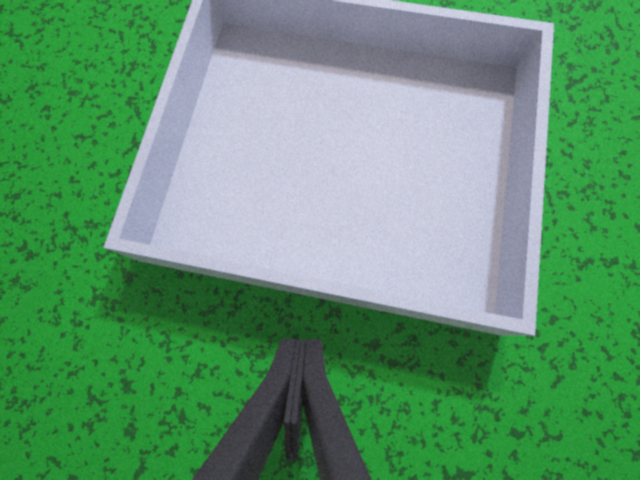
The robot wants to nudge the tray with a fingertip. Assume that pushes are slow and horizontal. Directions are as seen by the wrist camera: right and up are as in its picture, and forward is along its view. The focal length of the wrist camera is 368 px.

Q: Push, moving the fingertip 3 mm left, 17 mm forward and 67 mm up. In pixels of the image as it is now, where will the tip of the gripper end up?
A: [295, 176]

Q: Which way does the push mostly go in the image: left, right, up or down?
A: up

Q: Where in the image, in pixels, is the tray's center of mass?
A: [342, 150]

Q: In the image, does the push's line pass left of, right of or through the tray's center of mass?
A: Left of it

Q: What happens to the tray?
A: It slides, and turns clockwise by about 10° (seen from above).

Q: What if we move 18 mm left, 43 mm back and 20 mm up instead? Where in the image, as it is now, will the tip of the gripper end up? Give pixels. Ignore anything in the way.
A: [218, 327]
